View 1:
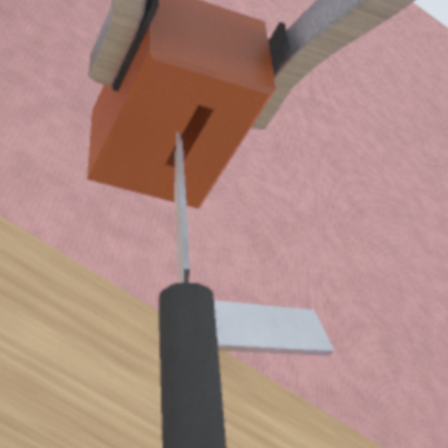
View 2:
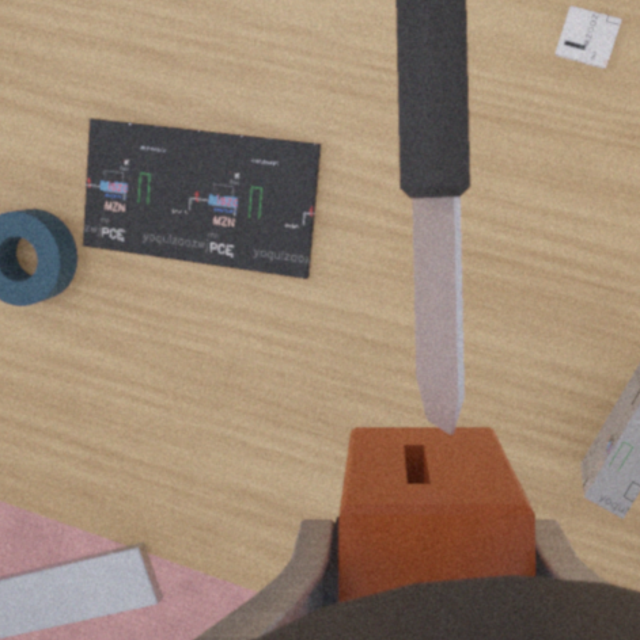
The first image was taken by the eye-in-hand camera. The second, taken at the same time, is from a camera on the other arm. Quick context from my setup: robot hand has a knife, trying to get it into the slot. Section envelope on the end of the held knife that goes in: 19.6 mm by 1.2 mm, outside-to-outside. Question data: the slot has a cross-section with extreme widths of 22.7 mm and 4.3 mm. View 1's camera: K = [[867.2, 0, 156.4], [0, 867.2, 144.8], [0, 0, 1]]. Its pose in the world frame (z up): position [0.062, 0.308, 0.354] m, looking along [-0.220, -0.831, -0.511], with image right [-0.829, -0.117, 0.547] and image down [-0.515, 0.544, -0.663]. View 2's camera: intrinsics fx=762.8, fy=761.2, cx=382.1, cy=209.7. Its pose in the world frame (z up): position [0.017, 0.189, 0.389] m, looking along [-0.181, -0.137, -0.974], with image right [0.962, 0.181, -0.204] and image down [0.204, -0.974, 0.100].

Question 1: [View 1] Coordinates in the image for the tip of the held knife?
[177, 148]

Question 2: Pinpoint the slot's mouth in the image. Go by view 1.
[188, 137]

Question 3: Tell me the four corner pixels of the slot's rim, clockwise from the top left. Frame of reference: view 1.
[198, 104], [214, 109], [179, 168], [164, 164]

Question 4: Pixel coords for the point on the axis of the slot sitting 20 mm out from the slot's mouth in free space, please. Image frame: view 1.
[191, 195]

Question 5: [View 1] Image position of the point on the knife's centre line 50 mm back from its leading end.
[186, 318]

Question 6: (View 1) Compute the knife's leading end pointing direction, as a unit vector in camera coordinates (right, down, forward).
[-0.02, -0.70, 0.71]

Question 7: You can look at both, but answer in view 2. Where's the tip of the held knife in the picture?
[439, 427]

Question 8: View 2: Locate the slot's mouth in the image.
[416, 463]

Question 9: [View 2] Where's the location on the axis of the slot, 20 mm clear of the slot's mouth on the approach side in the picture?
[416, 362]

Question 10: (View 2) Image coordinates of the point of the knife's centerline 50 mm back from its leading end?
[434, 171]

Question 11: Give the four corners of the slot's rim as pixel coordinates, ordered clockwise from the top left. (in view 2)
[403, 445], [424, 445], [430, 484], [407, 484]

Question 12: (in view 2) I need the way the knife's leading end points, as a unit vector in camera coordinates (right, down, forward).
[0.02, 1.00, 0.01]

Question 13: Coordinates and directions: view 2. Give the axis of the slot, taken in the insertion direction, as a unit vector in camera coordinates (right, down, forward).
[0.00, 1.00, 0.01]

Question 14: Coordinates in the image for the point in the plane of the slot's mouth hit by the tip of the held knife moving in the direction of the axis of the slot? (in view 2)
[439, 467]

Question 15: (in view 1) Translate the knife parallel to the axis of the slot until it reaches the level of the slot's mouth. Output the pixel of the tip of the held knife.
[176, 126]

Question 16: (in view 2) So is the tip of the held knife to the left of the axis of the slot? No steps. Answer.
No

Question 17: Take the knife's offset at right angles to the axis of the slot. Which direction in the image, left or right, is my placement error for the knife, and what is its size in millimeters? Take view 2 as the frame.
Right, 4.6 mm

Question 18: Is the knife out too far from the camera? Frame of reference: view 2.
No

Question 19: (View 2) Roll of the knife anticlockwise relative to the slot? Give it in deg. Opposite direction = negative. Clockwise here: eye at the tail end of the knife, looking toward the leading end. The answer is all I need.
21

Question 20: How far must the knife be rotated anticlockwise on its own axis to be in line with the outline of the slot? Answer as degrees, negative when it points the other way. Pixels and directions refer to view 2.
-21
